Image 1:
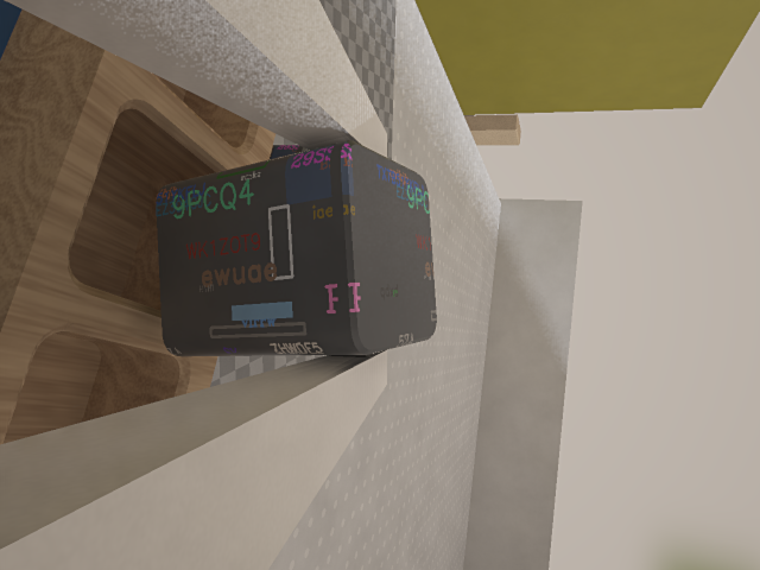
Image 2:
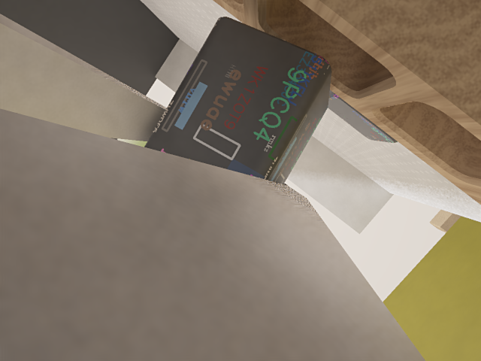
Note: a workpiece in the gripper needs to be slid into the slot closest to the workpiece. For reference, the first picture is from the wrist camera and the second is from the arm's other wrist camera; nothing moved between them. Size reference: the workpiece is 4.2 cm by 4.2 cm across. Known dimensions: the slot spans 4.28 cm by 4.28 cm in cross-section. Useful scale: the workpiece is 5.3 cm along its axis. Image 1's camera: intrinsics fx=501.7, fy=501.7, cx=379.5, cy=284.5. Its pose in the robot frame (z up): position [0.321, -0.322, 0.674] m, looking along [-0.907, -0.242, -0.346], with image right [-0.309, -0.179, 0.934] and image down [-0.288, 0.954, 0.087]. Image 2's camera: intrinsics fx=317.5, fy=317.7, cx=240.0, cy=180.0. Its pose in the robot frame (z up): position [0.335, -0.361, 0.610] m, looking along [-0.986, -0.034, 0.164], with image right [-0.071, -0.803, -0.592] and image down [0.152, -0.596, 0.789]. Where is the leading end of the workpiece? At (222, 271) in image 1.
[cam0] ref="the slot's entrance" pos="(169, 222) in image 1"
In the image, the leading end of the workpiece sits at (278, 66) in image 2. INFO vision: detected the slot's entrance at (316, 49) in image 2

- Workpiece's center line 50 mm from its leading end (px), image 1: (387, 252)
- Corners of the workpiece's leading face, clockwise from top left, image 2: (218, 12), (331, 60), (326, 108), (244, 70)
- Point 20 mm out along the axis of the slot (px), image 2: (277, 101)
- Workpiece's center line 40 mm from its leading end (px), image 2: (224, 160)
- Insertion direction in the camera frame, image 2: [0.59, -0.79, -0.16]
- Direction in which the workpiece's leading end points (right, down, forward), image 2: [0.50, -0.87, 0.00]
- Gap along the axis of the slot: 8 mm
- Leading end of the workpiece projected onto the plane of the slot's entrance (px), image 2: (293, 47)
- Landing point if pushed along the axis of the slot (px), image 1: (198, 269)

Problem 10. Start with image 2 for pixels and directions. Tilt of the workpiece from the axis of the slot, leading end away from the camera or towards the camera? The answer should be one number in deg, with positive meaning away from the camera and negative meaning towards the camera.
10.1

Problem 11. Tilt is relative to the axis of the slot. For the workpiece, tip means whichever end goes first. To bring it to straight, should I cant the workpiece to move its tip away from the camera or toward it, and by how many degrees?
Tip toward the camera, 10.1°

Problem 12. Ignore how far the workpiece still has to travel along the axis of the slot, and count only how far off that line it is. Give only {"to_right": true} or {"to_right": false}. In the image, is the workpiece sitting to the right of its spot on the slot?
{"to_right": false}

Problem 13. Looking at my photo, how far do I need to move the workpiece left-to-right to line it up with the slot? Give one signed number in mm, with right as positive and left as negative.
+7 mm

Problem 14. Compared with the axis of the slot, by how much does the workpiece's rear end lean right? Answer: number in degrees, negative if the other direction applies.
6.1

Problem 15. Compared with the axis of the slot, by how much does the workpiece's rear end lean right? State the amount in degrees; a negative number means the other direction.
6.1

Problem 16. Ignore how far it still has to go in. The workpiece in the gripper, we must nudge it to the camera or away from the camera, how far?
To the camera, 15 mm.

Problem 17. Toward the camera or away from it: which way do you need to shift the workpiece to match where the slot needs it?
Toward

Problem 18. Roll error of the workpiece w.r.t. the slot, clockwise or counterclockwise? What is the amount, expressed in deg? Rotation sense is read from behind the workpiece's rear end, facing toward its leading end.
Counterclockwise, 16.7 degrees

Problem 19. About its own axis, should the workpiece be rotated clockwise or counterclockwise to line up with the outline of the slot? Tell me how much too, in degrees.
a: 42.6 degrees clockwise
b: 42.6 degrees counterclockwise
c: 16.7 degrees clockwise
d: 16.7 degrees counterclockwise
c
